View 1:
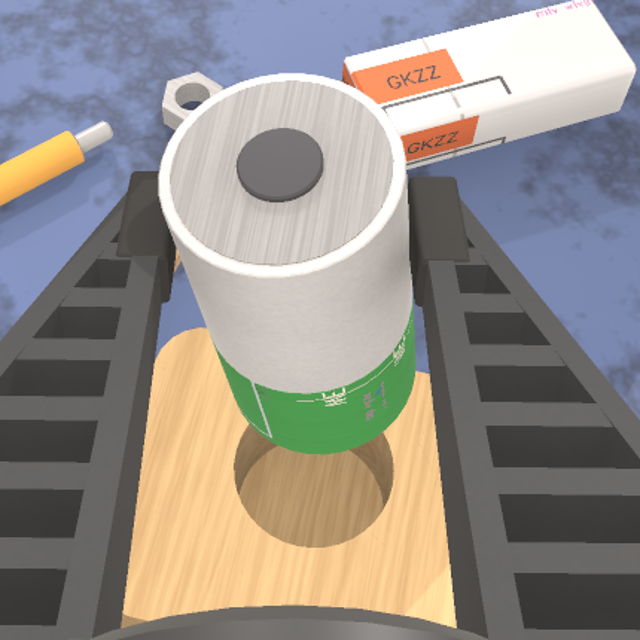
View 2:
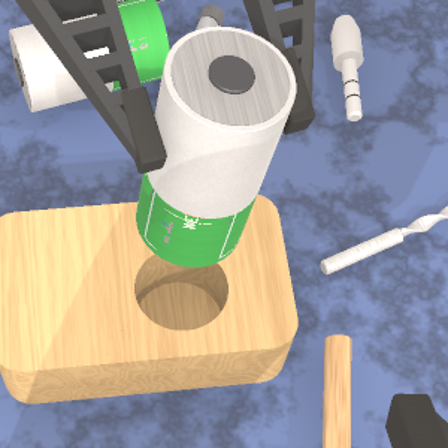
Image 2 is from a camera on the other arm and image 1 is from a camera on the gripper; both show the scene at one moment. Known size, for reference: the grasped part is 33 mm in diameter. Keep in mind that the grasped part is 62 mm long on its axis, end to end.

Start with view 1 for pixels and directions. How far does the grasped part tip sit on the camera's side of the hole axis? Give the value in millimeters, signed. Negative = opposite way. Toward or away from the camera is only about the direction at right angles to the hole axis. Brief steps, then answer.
View 1: tip at [322, 366], hole at [314, 467]
View 2: tip at [188, 221], hole at [181, 287]
Let g be the gap along the axis, d the offset away from view 1's camera, and s the offset to the right in view 1
s ≈ 0.0 mm
In view 1 it looks 17.5 mm out along the axis: 0.35 g + 0.94 d = 17.5
In view 2 it looks 20.2 mm out along the axis: 0.48 g - 0.83 d - 0.28 s = 20.2
Solving: g = 45.2 mm, d = 1.8 mm
Answer: -1.8
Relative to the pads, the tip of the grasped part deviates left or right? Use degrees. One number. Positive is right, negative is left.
7
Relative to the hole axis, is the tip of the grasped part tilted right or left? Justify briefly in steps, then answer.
Tip at [322, 366]
50 mm back along its center line: [290, 212]
If it were straight, that would be at [335, 212]
The difference has a component of 45.3 px left
At about 7.14 px/mm, that's 45.3 / 7.14 = 6.3 mm
Its back end leans asin(6.3 / 50) = 7° that way, so its tip points right
Answer: Right
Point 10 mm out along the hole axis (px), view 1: [315, 449]
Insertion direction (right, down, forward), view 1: [-0.03, 0.56, 0.83]
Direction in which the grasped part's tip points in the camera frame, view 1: [0.10, 0.56, 0.82]
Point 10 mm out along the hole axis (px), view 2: [182, 274]
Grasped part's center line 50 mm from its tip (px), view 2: [221, 108]
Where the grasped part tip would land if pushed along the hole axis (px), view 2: [182, 292]
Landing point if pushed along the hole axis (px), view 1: [314, 458]
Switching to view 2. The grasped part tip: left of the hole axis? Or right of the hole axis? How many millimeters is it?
Right, 0.6 mm
